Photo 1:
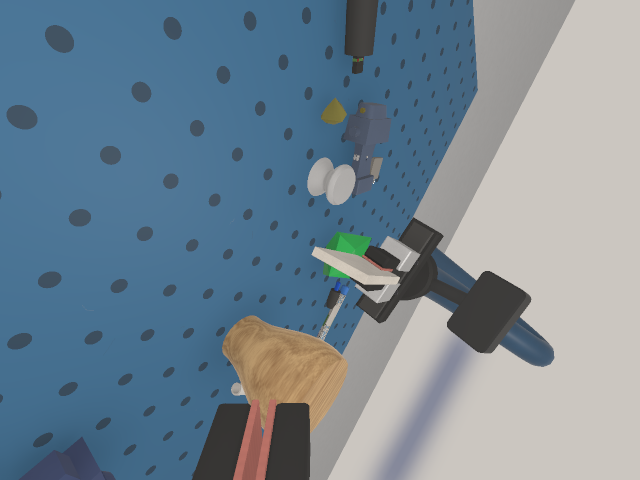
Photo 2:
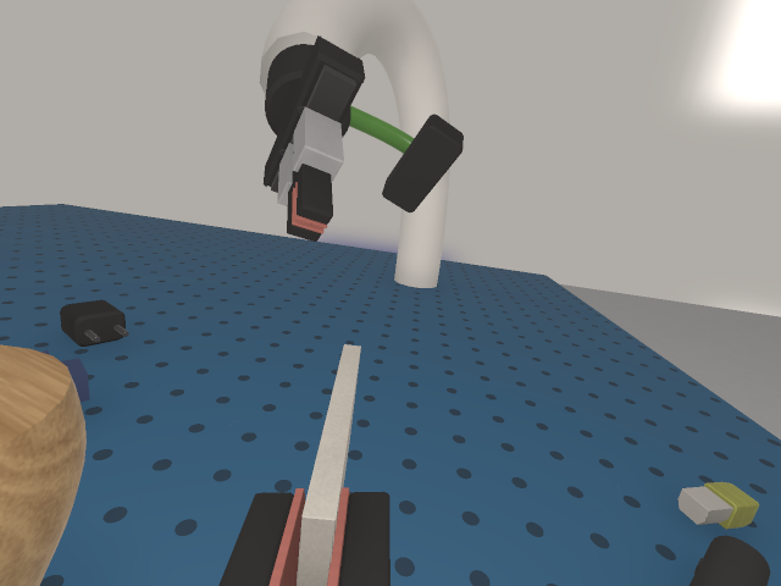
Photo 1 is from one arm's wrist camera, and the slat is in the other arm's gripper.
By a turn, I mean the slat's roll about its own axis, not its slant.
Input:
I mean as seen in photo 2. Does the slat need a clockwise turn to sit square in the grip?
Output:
no

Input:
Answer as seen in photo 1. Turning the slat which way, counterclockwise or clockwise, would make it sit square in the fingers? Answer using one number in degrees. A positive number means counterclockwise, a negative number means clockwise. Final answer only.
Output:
-7.9
